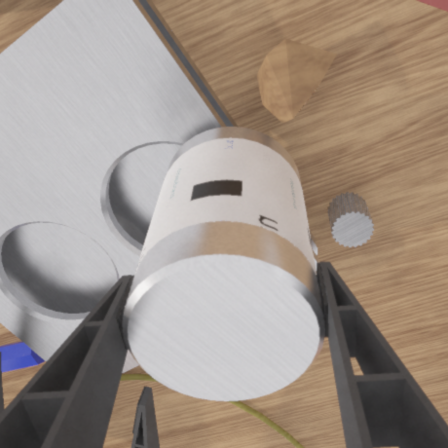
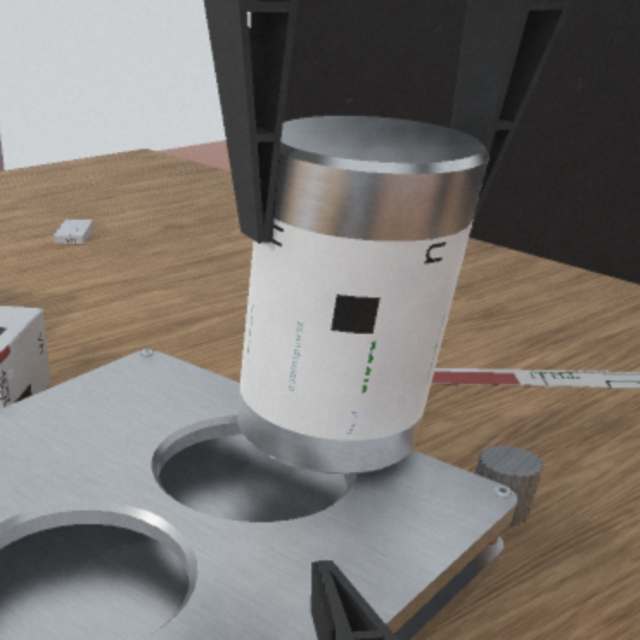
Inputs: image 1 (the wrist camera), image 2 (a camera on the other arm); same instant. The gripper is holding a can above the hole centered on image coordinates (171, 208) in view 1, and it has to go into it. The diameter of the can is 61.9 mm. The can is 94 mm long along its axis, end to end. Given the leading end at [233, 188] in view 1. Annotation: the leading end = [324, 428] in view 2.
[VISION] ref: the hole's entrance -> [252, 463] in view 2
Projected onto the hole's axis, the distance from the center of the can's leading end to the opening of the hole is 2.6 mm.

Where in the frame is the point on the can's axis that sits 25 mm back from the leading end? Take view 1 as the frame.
[231, 217]
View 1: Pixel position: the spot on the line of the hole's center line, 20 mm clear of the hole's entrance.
[163, 230]
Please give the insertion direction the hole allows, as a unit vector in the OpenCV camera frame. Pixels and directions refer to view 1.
[0.04, -0.53, 0.85]
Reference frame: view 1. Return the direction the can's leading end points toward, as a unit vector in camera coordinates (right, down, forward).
[0.01, -0.56, 0.83]
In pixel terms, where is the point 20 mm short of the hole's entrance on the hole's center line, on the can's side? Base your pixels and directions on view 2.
[255, 409]
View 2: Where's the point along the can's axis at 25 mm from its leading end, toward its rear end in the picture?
[336, 363]
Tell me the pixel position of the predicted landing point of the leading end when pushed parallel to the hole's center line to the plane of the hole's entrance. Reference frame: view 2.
[324, 434]
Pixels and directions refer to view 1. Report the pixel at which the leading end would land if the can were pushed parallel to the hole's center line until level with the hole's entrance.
[233, 186]
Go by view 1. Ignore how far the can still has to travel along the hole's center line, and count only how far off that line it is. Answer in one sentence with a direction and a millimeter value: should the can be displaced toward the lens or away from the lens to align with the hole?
It should be displaced 20.1 mm away from the lens.
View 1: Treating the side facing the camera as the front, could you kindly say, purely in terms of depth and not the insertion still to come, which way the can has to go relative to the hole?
Toward the back
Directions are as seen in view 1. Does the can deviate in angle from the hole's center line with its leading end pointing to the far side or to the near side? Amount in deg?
2° to the near side
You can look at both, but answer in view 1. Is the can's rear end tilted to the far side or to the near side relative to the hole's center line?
far side
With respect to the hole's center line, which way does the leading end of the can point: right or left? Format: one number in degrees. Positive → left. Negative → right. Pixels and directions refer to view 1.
2
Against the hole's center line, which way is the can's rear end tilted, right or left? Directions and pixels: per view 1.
right
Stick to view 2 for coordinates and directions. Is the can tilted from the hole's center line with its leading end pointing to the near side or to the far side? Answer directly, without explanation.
far side
